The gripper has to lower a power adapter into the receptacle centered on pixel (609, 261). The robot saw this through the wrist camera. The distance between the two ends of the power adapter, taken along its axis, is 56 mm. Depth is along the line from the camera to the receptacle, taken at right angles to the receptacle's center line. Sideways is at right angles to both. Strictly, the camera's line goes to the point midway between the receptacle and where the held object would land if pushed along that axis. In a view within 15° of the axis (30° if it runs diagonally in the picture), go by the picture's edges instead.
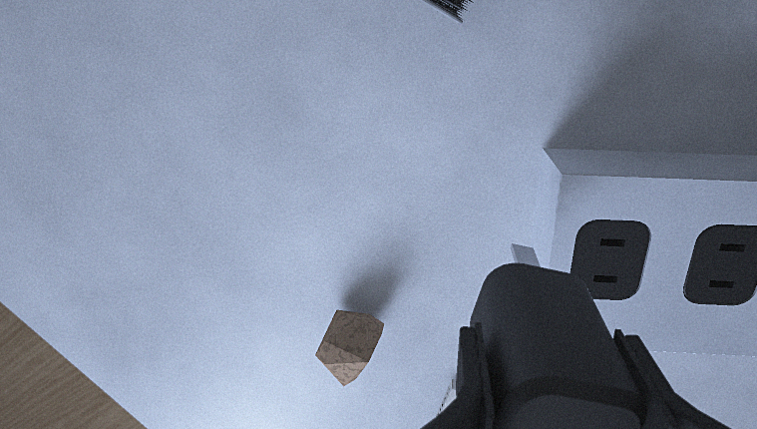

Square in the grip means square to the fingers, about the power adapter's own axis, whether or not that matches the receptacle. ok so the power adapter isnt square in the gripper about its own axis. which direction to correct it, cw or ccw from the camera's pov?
ccw
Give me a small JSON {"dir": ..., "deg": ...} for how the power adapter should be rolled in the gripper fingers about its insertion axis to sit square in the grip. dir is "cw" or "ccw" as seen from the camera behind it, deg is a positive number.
{"dir": "ccw", "deg": 12}
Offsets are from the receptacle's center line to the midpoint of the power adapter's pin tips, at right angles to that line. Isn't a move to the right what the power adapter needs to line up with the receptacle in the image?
Yes
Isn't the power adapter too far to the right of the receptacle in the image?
No
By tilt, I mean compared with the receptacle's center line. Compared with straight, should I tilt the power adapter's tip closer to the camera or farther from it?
Farther from the camera.
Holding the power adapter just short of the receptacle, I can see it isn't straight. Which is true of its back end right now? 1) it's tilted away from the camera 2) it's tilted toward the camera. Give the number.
1
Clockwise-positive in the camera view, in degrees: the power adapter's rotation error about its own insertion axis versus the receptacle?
12°
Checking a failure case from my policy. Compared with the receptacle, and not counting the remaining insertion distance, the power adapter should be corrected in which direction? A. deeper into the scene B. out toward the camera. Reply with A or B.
A
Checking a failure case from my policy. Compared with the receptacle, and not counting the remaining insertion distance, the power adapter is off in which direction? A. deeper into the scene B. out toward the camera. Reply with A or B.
B
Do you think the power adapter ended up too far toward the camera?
Yes
